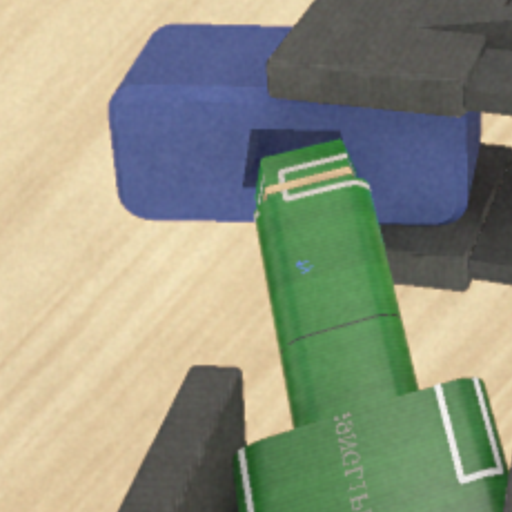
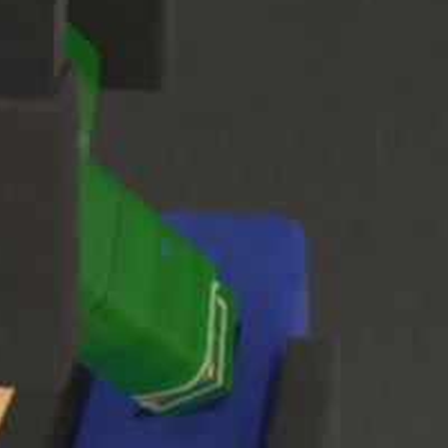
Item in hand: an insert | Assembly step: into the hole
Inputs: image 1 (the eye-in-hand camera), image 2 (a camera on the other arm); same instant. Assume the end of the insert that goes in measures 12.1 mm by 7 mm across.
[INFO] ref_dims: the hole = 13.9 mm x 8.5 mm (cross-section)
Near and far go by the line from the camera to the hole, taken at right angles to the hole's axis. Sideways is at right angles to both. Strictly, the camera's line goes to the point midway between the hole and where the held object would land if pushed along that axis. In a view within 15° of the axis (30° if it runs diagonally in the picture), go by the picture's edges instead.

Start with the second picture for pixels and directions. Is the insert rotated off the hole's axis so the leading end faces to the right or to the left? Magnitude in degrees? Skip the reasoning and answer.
Right, 27°
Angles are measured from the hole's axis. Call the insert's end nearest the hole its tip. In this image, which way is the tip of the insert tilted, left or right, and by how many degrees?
Right, 27 degrees
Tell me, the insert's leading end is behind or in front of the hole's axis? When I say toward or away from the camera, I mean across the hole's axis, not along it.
In front
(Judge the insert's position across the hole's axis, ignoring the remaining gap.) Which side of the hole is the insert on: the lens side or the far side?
the lens side
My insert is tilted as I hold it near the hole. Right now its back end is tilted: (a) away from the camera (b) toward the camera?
b
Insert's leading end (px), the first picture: (303, 164)
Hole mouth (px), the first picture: (297, 159)
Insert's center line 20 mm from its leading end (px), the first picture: (335, 314)
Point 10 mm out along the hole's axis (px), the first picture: (276, 210)
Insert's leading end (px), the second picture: (203, 351)
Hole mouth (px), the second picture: (190, 363)
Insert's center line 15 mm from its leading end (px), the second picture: (123, 290)
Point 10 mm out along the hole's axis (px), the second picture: (184, 287)
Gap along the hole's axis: 3.4 mm
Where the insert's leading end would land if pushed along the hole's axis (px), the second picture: (205, 377)
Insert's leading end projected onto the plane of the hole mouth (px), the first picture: (310, 147)
